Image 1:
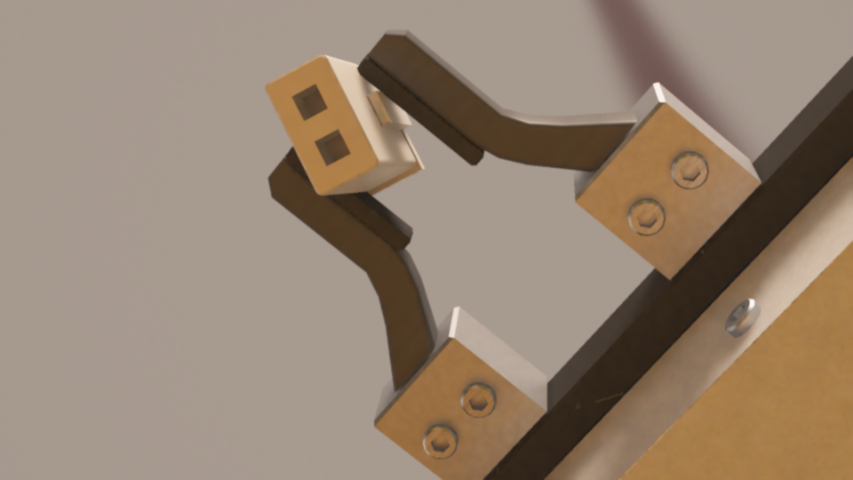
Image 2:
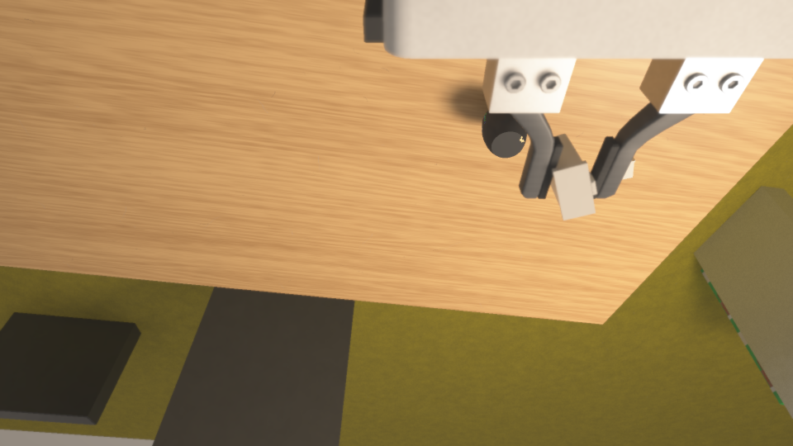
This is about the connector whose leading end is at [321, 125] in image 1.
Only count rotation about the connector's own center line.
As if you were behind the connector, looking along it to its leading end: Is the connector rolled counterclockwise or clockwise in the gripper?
counterclockwise
